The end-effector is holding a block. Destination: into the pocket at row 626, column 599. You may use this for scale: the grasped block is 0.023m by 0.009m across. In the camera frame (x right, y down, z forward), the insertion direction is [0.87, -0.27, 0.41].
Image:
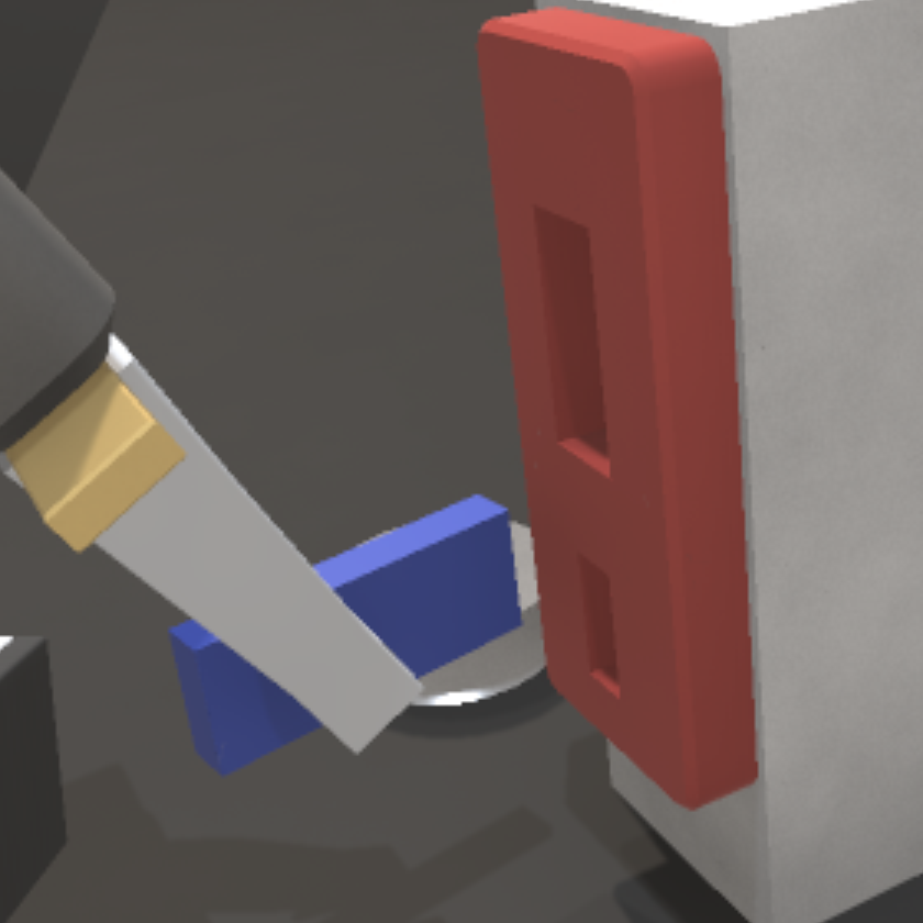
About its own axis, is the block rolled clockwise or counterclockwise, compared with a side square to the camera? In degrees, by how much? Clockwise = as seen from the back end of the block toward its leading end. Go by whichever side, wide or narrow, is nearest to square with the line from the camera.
clockwise, 33°

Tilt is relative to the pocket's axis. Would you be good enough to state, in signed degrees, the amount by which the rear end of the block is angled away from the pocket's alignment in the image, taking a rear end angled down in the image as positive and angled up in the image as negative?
+6°

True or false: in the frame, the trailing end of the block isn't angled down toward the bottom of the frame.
False

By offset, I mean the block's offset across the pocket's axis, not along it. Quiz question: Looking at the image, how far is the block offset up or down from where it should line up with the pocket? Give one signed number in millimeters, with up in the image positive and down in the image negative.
+16.4 mm

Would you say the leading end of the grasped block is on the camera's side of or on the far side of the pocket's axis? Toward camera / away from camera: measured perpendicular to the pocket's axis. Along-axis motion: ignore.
far side

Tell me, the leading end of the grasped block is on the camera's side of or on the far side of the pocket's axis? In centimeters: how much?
far side, 1.08 cm

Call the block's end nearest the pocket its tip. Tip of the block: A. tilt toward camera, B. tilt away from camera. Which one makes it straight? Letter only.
A

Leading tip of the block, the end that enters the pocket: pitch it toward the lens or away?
Toward the lens

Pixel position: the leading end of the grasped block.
(500, 560)

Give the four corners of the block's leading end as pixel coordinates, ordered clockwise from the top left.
(477, 494), (508, 509), (522, 625), (492, 607)

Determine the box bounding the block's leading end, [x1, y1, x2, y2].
[477, 494, 522, 625]

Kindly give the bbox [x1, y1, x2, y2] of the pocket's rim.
[578, 551, 620, 700]

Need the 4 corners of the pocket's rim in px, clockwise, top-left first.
(578, 551), (608, 575), (620, 700), (590, 673)

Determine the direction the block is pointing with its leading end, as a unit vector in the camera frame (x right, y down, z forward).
[0.78, -0.32, 0.54]

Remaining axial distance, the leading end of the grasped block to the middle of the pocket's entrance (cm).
0.90 cm

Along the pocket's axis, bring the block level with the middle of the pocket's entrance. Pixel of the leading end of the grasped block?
(544, 544)

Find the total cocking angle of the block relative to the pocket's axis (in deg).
10°
